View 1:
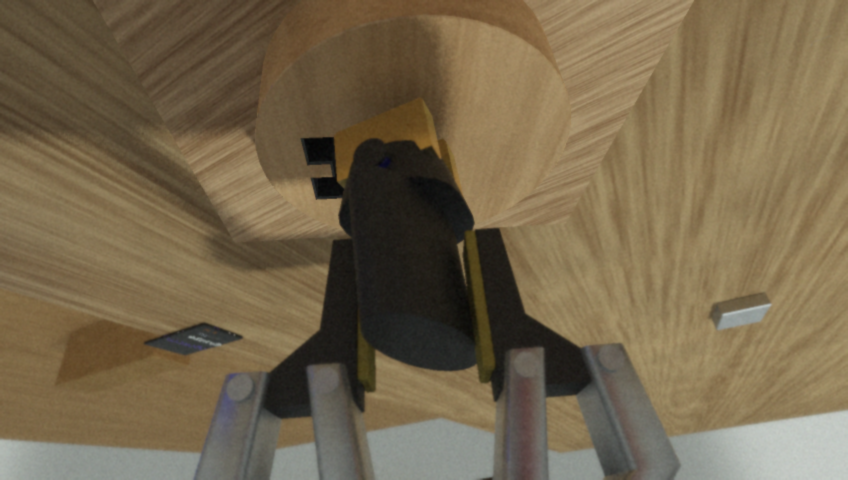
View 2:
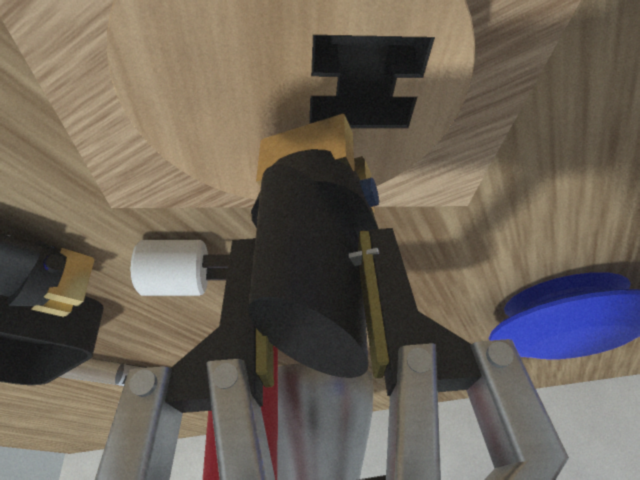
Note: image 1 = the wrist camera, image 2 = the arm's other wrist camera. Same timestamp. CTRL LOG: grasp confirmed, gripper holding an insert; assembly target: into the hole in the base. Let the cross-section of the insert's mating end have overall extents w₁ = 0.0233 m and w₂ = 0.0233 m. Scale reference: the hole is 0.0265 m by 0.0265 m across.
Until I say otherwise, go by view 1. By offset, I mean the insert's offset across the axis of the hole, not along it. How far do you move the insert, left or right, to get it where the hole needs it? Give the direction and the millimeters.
11.4 mm left
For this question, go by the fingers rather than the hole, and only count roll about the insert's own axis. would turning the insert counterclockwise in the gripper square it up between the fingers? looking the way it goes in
no
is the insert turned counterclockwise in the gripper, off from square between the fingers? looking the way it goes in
yes
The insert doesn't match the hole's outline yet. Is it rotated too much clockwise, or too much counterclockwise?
It's rotated too much counterclockwise.
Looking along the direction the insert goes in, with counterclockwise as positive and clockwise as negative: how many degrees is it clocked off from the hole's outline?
25°
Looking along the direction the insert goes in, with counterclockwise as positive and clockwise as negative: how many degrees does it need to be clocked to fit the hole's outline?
-25°
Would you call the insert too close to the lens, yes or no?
Yes
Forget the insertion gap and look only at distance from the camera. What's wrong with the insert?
Too close to the camera.
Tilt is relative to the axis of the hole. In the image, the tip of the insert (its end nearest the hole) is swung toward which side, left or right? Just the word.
left
